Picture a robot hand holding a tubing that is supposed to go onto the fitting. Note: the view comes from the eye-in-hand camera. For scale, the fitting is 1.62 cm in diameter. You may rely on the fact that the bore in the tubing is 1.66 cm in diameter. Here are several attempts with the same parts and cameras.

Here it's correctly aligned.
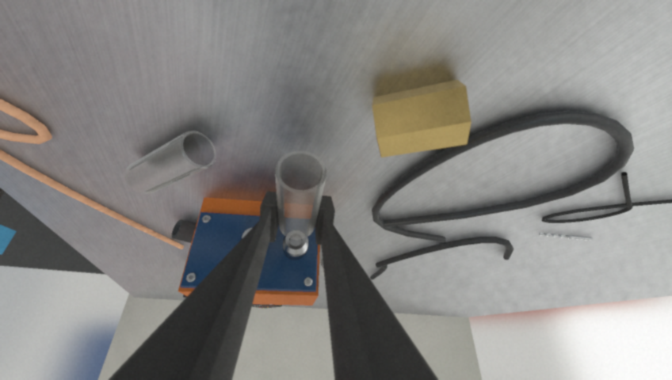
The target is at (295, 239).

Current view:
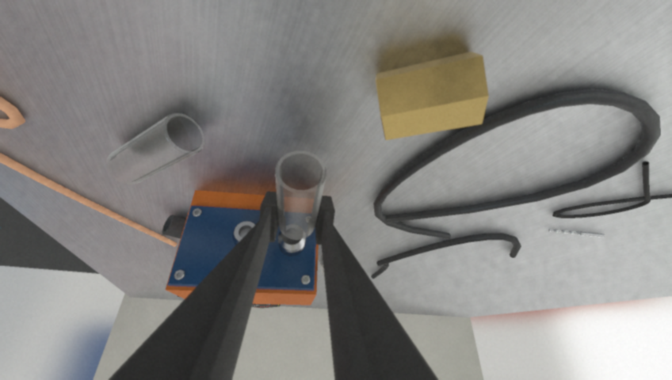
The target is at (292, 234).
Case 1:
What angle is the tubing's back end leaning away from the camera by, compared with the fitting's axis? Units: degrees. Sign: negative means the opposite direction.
0
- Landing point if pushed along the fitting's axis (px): (296, 232)
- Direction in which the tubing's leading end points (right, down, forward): [-0.15, 0.50, 0.86]

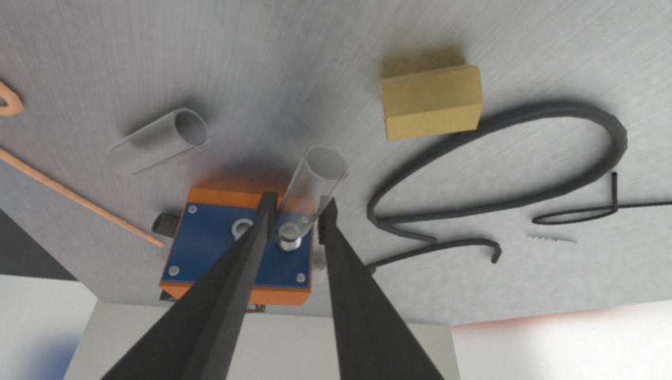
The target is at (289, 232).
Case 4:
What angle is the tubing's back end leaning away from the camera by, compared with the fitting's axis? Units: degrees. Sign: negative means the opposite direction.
6
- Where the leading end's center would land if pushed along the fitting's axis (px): (289, 235)
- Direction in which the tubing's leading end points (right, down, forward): [-0.39, 0.56, 0.73]

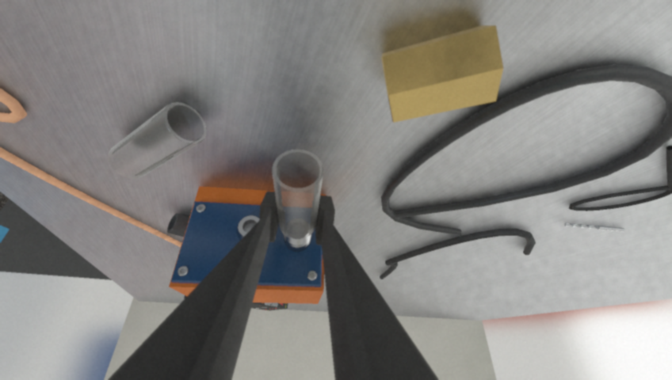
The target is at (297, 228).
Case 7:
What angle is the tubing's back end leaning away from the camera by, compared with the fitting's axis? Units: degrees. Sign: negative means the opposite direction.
0
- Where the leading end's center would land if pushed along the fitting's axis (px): (297, 228)
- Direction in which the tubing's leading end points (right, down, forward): [-0.12, 0.51, 0.85]

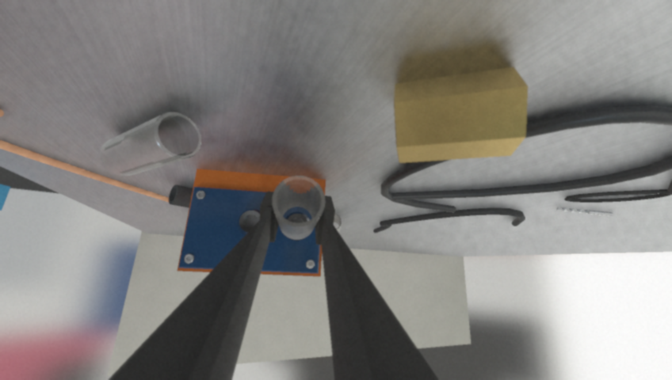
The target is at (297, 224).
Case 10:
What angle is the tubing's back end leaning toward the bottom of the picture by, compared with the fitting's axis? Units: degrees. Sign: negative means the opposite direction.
0
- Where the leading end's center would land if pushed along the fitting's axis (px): (297, 224)
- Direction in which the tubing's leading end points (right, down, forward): [-0.14, 0.27, 0.95]

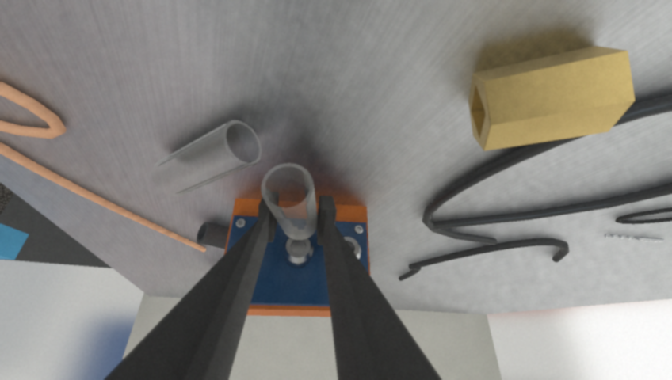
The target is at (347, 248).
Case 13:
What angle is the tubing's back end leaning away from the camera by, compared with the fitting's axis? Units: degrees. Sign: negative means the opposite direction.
-8
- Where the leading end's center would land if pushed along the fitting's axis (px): (299, 223)
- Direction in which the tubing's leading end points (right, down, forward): [-0.02, 0.38, 0.92]

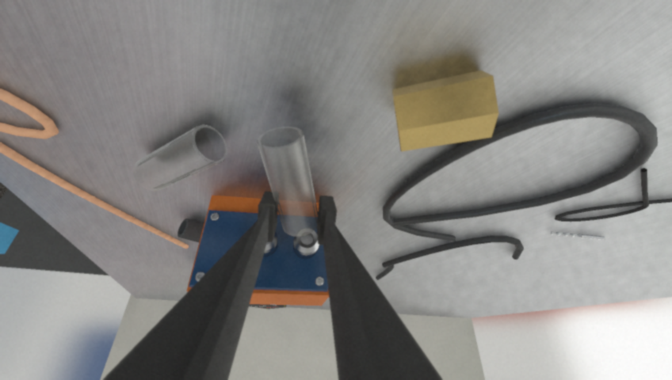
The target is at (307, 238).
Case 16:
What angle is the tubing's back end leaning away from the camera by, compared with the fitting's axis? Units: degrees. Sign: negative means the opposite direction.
21
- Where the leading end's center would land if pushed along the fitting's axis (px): (299, 238)
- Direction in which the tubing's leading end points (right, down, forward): [0.10, 0.79, 0.61]

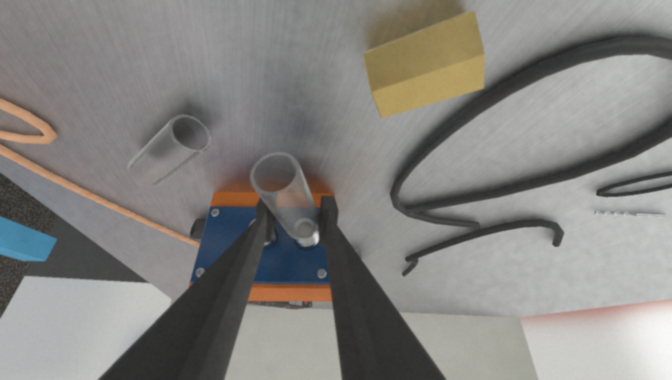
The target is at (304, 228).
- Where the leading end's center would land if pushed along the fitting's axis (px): (304, 230)
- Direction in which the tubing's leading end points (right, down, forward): [0.11, 0.49, 0.87]
